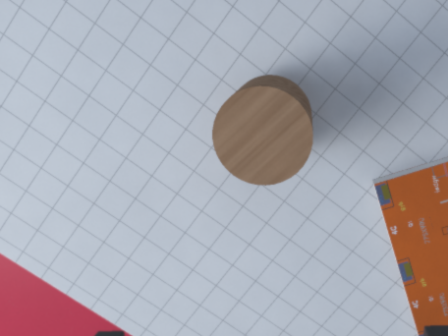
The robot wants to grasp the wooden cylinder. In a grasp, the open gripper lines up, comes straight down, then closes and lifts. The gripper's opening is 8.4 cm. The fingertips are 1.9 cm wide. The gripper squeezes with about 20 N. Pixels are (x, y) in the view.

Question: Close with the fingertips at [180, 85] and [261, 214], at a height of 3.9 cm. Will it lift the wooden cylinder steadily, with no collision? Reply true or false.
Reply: false
